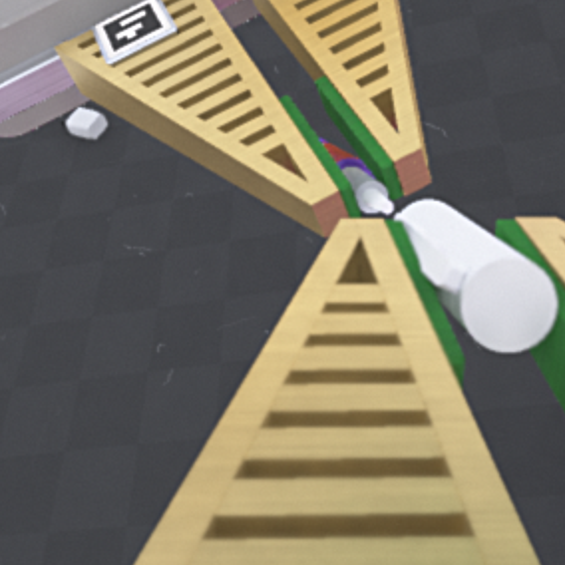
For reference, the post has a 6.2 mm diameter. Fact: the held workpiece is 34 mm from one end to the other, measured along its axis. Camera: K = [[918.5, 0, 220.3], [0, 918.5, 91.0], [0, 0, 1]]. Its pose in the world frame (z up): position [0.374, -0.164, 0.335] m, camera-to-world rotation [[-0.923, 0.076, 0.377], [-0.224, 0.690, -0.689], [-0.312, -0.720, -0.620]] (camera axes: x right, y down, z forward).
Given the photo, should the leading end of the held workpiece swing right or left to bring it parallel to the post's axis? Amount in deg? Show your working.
Leading end at [427, 234]
30 mm back along its center line: [497, 295]
If it were straight, that would be at [515, 293]
The difference has a component of 17.2 px left
At about 9.26 px/mm, that's 17.2 / 9.26 = 1.9 mm
Its back end leans asin(1.9 / 30) = 4° that way, so its leading end points right
So: 4° left
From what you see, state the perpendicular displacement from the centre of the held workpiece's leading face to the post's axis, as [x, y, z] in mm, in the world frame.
[-0.1, 0.0, -0.1]
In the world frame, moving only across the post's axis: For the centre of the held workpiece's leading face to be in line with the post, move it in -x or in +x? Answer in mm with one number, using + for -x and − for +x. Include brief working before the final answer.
Move right ≈ 0.1 mm, along [-0.89, -0.28, -0.36]
Move down in the image ≈ 0.1 mm, along [0.10, 0.65, -0.75]
x: 0.1 × -0.89 + 0.1 × 0.1 = -0.1 mm
So: 0.1
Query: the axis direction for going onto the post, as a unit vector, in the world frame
[0.45, -0.70, -0.55]
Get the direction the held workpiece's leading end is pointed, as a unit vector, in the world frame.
[0.39, -0.72, -0.57]
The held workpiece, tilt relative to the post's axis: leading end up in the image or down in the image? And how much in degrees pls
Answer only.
0°
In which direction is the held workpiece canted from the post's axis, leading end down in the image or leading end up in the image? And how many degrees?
0°
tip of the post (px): [387, 207]
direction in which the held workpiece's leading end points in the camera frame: [-0.02, -0.06, 1.00]
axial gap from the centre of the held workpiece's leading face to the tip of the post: 21.0 mm
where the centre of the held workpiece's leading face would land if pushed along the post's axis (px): [387, 207]
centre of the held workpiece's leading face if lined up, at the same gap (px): [427, 234]
